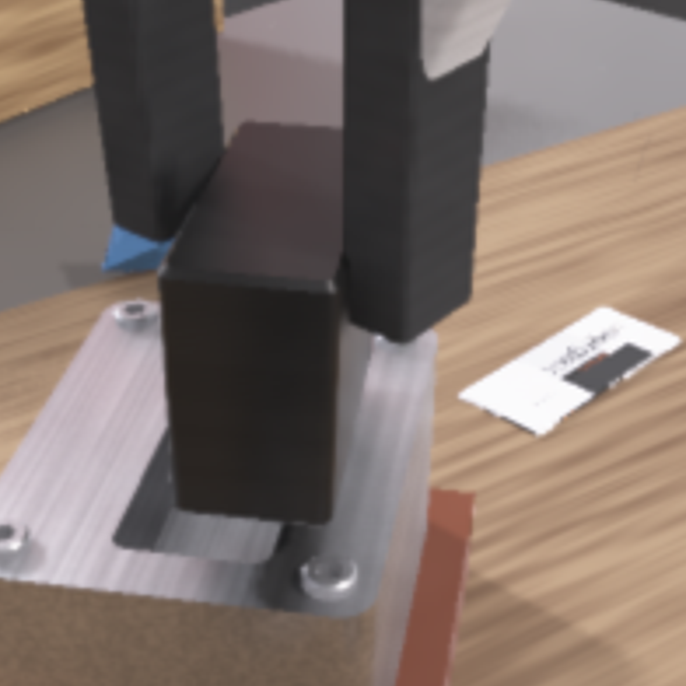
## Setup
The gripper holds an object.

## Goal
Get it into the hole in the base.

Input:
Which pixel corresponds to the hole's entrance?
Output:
[231, 449]
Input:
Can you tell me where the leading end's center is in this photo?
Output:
[281, 423]
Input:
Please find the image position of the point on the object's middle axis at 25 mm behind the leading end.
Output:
[282, 226]
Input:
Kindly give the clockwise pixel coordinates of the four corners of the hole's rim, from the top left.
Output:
[201, 355], [335, 366], [267, 565], [107, 547]
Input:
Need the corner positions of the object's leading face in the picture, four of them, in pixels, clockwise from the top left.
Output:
[245, 339], [367, 350], [324, 527], [178, 511]
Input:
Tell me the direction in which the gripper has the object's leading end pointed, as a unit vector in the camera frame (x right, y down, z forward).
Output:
[-0.01, 0.75, 0.66]
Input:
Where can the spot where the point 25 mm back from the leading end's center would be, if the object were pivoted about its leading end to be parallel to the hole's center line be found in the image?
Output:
[273, 229]
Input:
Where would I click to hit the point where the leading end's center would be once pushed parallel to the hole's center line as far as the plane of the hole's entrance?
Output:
[282, 453]
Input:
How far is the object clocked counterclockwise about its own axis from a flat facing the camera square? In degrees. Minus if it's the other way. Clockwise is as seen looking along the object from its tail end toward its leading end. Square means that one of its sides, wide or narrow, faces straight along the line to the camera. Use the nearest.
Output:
-10
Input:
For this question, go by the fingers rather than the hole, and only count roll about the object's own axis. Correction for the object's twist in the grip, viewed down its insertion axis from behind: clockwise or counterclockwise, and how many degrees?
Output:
Clockwise 32°
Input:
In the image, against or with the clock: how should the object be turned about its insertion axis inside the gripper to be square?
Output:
with the clock
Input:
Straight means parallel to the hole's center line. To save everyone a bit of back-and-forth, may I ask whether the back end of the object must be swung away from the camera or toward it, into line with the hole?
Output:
Toward
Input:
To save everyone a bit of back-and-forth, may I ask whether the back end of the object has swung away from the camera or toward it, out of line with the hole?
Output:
Away
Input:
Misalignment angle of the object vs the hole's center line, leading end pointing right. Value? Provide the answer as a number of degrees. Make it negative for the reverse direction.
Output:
-2
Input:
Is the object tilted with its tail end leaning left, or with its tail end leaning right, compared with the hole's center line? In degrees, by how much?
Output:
Right, 2 degrees
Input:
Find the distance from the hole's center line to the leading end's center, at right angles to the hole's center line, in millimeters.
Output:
6.5 mm
